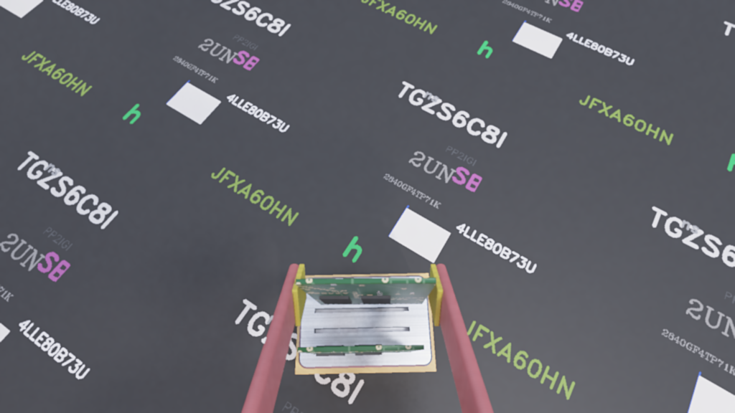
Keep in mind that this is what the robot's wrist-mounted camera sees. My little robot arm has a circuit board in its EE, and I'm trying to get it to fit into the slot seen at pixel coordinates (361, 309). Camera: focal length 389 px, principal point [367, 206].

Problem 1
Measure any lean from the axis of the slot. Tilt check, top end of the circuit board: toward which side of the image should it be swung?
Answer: Right

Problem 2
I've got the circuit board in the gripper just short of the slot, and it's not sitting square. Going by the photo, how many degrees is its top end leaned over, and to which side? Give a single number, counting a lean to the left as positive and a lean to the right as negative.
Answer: 3°

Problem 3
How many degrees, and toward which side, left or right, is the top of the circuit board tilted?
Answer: 3 degrees, left

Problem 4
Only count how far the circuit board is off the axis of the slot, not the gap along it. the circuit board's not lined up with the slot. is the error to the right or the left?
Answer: to the right

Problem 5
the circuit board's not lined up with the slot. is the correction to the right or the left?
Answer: to the left

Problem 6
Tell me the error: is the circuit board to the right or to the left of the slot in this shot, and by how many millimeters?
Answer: To the right, 3.9 millimeters

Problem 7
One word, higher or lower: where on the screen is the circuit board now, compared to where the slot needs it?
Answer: higher
